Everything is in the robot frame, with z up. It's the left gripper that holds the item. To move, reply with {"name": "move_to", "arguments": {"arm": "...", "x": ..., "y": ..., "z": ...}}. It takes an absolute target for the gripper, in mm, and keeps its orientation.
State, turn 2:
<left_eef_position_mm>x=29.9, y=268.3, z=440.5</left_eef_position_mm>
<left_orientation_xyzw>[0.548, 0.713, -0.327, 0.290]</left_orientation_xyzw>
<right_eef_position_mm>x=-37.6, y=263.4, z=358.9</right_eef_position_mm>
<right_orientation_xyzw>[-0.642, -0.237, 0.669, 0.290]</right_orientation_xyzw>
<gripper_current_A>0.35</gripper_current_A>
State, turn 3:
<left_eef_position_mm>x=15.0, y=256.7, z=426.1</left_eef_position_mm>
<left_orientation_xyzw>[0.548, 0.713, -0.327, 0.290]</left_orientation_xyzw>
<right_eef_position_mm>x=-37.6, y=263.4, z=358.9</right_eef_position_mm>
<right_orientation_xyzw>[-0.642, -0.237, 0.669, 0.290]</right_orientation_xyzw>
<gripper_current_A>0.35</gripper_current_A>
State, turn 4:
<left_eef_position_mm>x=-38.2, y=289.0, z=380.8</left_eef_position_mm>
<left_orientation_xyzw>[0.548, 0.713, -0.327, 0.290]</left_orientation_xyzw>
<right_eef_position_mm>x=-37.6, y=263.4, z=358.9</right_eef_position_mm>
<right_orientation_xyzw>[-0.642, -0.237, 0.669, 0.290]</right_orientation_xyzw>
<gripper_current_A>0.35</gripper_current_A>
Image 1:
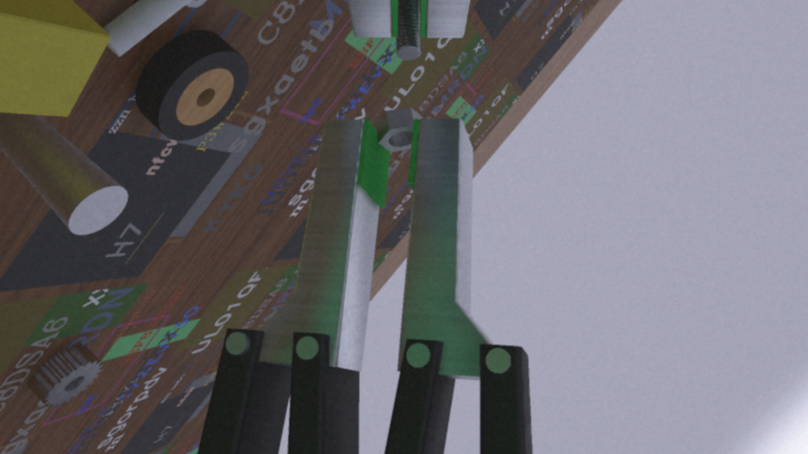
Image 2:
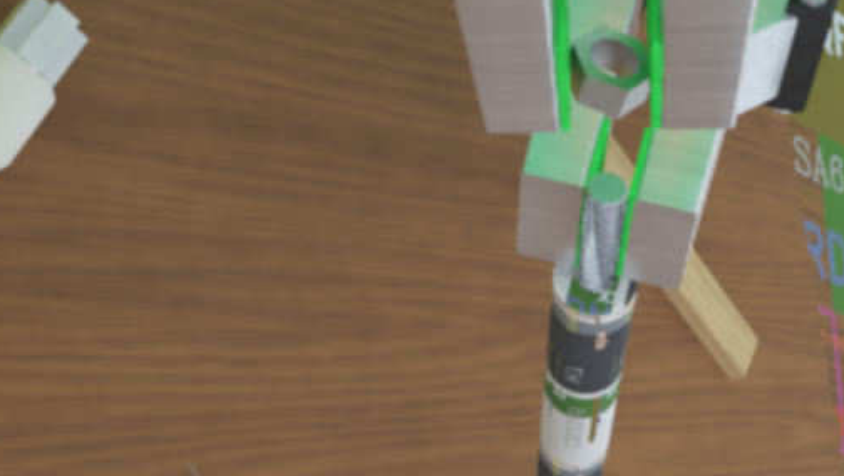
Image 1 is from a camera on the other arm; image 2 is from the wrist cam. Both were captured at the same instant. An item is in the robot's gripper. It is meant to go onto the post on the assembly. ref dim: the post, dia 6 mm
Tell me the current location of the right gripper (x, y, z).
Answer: x=-37.6, y=263.4, z=358.9
